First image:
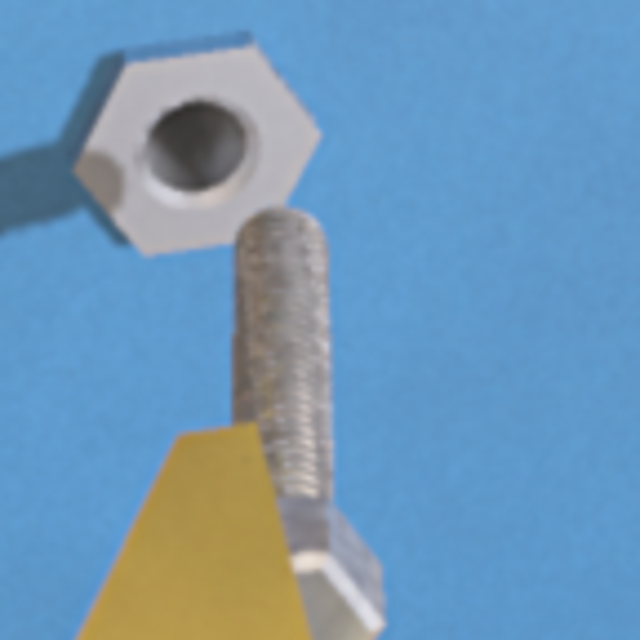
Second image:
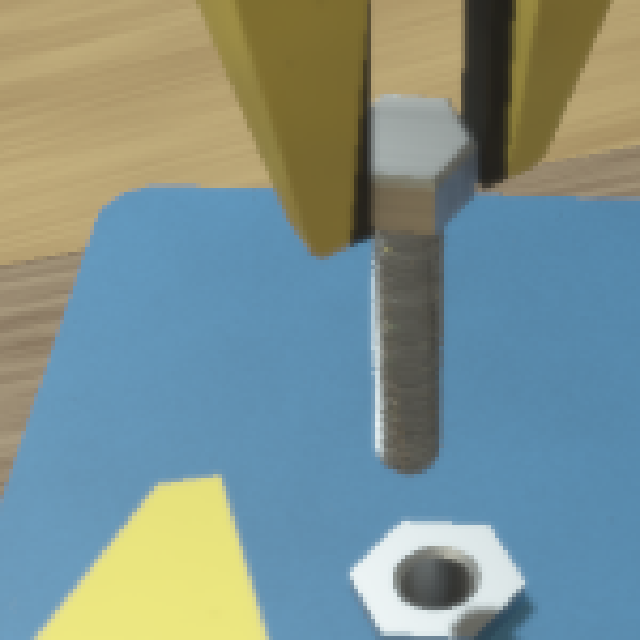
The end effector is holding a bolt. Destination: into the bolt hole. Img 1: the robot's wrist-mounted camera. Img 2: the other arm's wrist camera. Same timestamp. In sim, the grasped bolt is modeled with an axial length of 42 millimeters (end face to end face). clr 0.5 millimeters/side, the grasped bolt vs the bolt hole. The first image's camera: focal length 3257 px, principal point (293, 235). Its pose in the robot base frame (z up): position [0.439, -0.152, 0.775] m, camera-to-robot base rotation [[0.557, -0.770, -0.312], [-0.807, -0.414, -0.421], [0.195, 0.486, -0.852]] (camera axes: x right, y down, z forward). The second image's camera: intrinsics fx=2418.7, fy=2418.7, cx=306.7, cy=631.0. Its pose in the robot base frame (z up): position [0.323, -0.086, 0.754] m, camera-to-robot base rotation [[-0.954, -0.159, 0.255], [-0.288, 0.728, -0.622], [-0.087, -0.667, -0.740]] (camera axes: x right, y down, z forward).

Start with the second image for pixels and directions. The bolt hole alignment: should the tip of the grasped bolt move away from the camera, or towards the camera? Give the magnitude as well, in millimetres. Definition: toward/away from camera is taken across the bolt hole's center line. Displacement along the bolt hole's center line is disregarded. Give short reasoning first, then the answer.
The second image: tip at (408, 450), bolt hole at (436, 578)
The first image: tip at (280, 243), bolt hole at (197, 152)
Let g be the gap along the axis, d the offset away from the second image's camera, and s the offset to the right in the second image
s ≈ -1.8 mm
In the second image it looks 11.9 mm out along the axis: 0.68 g + 0.73 d = 11.9
In the first image it looks 3.0 mm across the axis (right is positive): 0.83 d - 0.55 s = 3.0
Solving: g = 14.9 mm, d = 2.4 mm
So: Towards, 2.4 mm
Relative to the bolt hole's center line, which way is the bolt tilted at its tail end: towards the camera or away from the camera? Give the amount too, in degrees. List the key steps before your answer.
If it were straight, the bolt would be seen about 46° from end-on
It's seen about 36° from end-on
Its tail end leans 46 - 36 = 10° towards the camera, so its tip points away from the camera
So: Towards, 10°
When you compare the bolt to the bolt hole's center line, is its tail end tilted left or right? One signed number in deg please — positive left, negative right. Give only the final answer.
-3
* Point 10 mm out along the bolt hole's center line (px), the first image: (224, 225)
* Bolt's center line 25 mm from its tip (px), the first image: (281, 461)
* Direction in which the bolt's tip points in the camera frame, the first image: [0.00, -0.49, 0.87]
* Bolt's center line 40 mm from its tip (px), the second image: (408, 149)
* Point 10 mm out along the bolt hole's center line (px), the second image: (431, 504)
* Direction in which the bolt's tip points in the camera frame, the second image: [0.04, 0.52, 0.85]
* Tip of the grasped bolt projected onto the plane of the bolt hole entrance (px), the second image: (416, 561)
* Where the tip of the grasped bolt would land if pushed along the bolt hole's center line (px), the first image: (238, 135)
